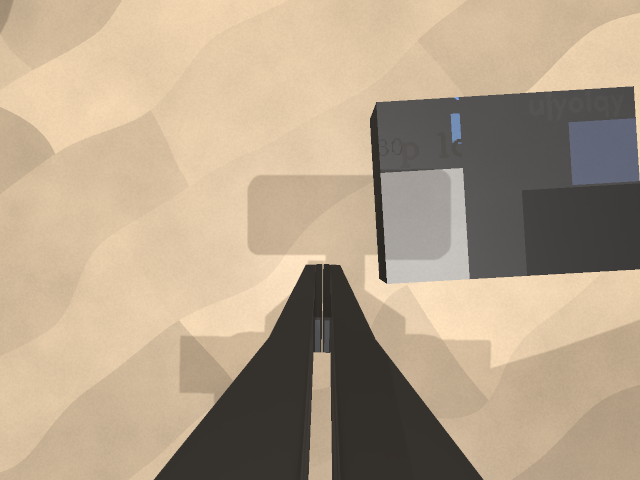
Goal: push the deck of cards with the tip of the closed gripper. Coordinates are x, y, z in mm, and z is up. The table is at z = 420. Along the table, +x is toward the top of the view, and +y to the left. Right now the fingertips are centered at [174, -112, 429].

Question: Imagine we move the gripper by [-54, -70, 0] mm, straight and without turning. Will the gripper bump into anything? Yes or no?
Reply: No

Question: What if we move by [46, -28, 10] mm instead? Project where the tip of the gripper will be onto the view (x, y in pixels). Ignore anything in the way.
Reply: [405, 142]
